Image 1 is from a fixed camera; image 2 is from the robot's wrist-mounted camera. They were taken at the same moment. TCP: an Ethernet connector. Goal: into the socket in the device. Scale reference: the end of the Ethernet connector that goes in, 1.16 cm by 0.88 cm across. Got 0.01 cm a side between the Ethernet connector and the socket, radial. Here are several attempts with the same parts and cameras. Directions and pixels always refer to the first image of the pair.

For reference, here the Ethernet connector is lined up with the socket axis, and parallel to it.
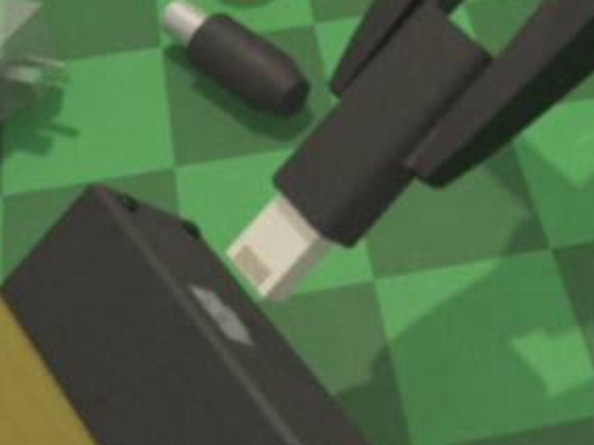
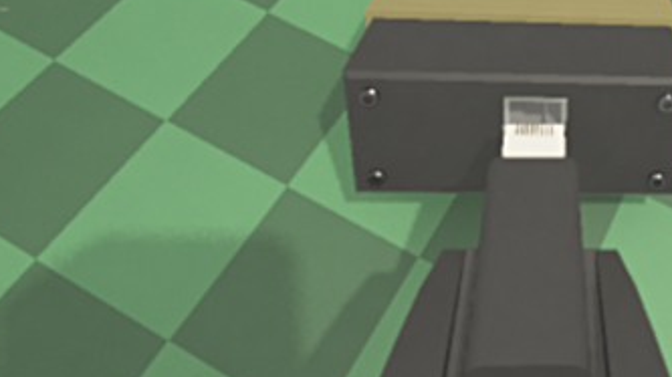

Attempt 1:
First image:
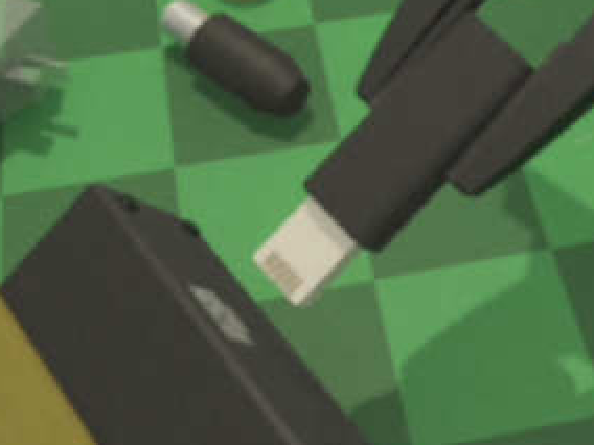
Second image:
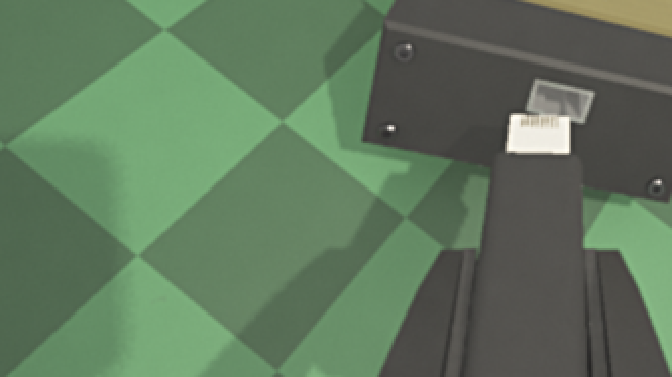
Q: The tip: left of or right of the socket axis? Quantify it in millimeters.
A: Right, 4 mm

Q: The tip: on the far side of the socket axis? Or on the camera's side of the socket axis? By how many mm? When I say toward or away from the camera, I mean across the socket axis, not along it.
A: Camera's side, 2 mm

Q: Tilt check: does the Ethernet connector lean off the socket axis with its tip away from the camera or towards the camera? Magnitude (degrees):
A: Towards, 3 degrees
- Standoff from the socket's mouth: 12 mm
